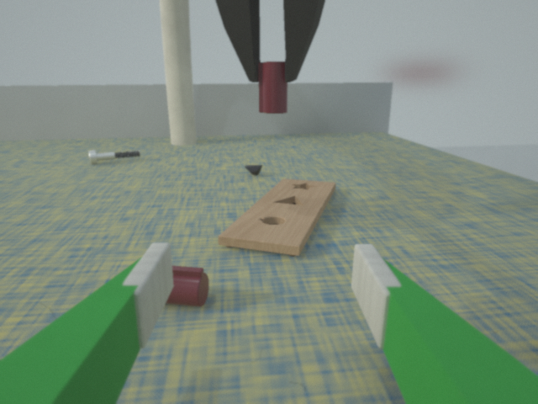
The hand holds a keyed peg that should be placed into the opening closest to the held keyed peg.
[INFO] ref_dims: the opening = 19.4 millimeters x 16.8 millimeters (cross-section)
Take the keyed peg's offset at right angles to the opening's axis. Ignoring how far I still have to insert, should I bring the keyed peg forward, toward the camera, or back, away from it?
I should bring it forward.
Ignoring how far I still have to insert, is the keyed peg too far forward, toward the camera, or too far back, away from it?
It's too far back.
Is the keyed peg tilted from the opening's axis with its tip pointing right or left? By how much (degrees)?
0°
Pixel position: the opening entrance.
(273,220)
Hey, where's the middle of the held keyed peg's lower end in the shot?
(275,112)
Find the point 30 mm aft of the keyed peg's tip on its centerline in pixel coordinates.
(275,65)
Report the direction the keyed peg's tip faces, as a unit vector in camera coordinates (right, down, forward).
[0.00, 0.95, 0.31]
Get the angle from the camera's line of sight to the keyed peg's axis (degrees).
86°
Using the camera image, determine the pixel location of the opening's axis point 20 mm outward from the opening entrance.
(273,194)
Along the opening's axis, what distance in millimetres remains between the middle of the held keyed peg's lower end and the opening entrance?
76 mm
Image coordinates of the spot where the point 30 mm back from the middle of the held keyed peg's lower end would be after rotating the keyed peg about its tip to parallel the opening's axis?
(275,65)
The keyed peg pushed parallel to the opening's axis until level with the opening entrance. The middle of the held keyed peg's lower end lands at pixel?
(275,218)
